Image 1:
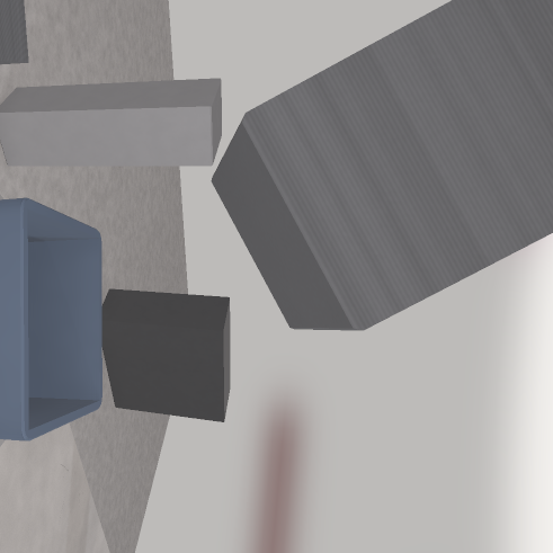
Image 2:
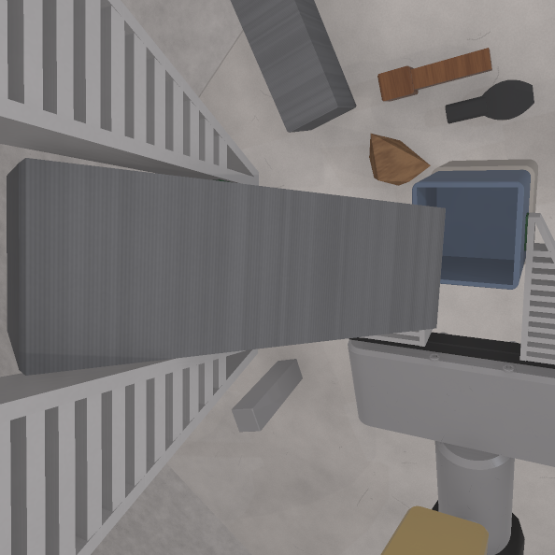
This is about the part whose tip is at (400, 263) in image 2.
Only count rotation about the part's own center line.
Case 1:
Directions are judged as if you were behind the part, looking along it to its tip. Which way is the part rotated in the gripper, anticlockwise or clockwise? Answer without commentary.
clockwise
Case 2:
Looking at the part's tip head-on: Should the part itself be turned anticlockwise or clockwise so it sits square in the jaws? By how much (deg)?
5 deg clockwise
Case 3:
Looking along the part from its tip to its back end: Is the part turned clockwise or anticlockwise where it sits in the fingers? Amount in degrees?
5 deg anticlockwise
